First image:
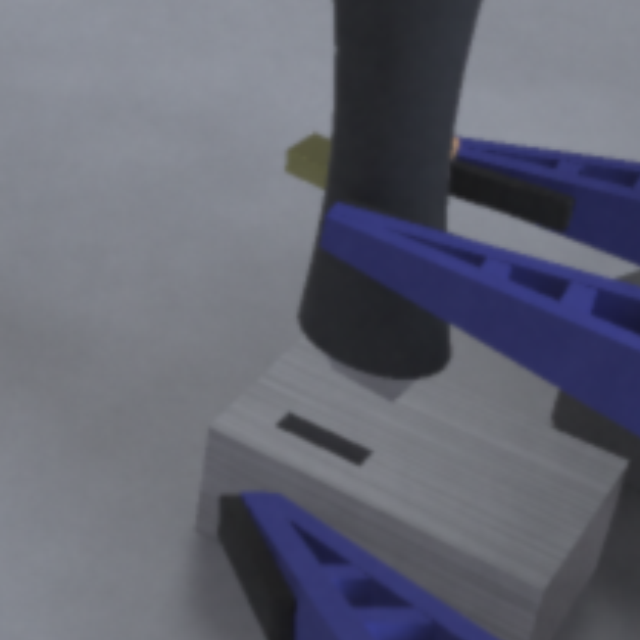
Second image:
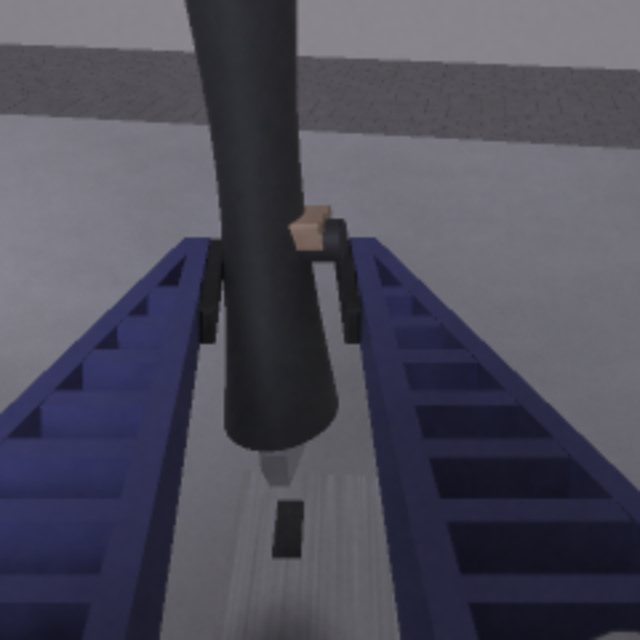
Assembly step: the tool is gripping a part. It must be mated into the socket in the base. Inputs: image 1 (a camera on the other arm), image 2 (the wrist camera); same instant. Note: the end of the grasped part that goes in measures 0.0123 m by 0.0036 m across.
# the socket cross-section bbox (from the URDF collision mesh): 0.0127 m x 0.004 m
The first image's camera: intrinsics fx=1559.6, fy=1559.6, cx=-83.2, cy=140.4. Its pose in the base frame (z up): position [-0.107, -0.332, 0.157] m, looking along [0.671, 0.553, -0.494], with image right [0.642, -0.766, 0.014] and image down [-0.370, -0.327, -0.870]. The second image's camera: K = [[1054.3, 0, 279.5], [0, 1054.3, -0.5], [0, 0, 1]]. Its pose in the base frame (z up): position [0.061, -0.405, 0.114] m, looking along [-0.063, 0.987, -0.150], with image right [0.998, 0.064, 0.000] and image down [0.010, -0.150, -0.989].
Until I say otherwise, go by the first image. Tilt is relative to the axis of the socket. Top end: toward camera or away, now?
toward

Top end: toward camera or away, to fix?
away

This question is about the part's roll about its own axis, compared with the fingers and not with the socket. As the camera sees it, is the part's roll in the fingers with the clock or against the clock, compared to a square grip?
with the clock

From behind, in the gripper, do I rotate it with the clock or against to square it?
against

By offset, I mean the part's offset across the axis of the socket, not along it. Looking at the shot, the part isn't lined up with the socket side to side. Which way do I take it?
Left

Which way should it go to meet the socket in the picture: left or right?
Left

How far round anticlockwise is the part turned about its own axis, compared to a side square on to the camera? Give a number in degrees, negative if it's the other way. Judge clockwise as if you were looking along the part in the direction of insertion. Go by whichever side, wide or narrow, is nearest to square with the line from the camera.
-33

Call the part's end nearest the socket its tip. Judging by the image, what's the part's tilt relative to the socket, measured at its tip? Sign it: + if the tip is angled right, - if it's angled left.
4°

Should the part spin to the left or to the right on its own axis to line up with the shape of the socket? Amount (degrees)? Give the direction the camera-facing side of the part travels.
Right, 10°

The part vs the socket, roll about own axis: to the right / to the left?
Left

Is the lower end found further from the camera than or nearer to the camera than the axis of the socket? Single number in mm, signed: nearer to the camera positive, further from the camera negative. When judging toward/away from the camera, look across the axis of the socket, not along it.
1.4

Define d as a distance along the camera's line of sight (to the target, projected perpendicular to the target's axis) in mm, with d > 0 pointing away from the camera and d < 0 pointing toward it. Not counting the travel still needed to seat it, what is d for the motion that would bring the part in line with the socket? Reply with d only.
1.4
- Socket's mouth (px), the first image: (323, 438)
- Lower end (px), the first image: (368, 380)
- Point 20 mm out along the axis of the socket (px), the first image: (345, 317)
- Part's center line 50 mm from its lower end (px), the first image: (400, 41)
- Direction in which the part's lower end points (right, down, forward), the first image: [0.08, 0.84, 0.53]
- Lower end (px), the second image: (287, 467)
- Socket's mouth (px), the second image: (288, 528)
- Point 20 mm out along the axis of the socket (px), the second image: (288, 394)
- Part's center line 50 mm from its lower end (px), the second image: (252, 101)
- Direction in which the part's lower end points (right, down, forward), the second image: [0.09, 0.99, 0.10]
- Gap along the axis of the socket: 12.0 mm
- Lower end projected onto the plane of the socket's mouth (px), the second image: (287, 549)
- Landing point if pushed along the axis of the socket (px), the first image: (354, 452)

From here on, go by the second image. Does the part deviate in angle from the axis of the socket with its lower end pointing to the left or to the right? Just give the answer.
Right

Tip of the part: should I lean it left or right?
Left.

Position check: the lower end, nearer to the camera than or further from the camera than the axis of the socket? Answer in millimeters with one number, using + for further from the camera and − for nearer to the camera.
-4.4
